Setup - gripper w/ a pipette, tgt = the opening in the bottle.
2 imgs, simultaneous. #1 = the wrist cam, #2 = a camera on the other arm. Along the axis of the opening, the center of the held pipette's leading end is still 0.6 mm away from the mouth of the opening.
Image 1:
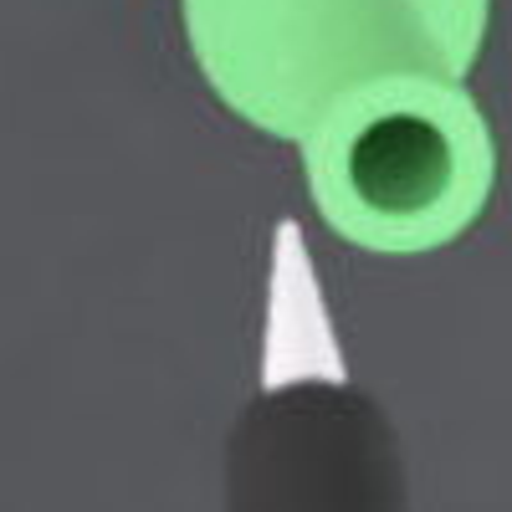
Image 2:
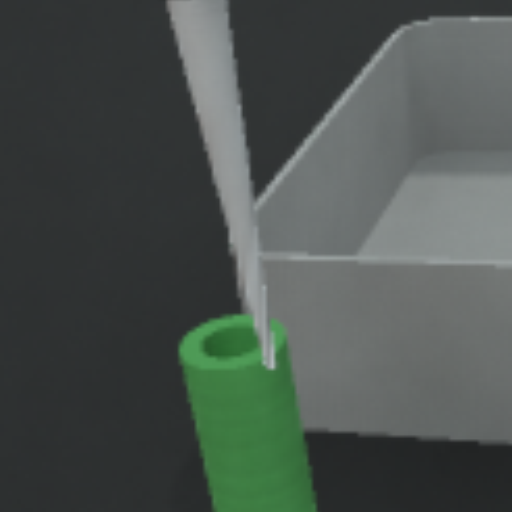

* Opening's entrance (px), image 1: (400, 164)
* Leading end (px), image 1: (287, 231)
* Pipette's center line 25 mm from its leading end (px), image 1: (298, 331)
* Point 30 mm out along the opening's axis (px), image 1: (446, 284)
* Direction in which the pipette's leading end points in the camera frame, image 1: [0.00, -0.24, 0.97]
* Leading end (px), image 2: (271, 366)
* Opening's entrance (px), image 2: (232, 341)
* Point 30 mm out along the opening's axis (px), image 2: (190, 126)
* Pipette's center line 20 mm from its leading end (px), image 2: (242, 225)
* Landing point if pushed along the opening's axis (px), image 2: (271, 370)
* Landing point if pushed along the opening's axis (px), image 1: (287, 228)
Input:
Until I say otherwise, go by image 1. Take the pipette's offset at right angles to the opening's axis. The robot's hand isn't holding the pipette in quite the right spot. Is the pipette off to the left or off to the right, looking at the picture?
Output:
It's off to the left.
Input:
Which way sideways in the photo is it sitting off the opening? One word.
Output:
left
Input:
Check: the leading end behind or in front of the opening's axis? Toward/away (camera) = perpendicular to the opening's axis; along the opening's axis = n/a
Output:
Behind
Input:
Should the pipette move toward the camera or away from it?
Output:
toward
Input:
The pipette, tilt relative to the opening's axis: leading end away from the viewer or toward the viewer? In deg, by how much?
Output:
1° away
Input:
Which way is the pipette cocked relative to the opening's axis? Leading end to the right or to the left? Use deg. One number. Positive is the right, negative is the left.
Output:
+2
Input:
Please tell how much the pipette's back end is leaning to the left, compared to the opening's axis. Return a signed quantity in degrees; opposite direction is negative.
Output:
+2
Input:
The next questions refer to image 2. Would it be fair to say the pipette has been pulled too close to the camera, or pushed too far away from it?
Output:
pulled
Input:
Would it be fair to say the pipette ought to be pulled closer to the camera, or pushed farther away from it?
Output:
pushed
